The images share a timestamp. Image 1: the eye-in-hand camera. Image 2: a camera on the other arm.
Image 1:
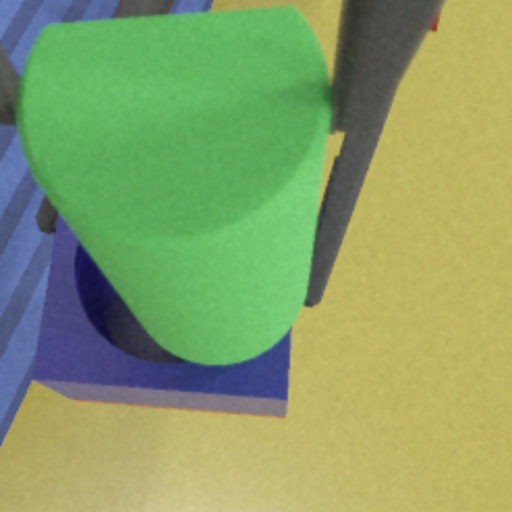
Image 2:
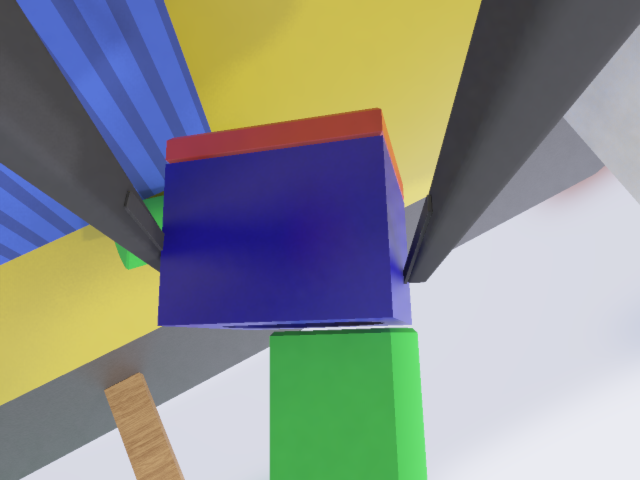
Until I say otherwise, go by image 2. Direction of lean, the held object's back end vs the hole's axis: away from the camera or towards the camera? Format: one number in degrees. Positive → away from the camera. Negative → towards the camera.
0

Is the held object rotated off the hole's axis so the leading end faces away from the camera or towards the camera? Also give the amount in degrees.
0 deg

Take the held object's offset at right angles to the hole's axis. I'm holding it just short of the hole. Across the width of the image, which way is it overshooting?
To the right.

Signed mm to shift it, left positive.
10.9 mm

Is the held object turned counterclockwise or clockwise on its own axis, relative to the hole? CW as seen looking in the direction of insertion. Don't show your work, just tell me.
counterclockwise

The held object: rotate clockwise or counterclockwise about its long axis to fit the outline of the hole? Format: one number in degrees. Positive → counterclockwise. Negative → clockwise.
-8

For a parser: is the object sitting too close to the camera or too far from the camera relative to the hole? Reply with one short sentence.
It is too close to the camera.

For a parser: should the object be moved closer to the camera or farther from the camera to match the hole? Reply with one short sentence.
It should be moved farther from the camera.
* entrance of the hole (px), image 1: [172, 261]
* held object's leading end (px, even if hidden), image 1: [217, 272]
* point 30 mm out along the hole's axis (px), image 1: [157, 226]
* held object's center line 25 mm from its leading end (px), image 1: [211, 244]
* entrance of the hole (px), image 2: [303, 325]
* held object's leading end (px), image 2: [342, 330]
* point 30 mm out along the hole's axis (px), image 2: [305, 439]
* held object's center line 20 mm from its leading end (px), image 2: [345, 405]
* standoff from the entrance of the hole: 1.6 mm
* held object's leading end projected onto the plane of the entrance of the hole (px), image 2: [342, 324]
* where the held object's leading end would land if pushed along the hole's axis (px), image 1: [218, 273]

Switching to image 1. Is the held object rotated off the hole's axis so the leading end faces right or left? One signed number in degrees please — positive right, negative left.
0
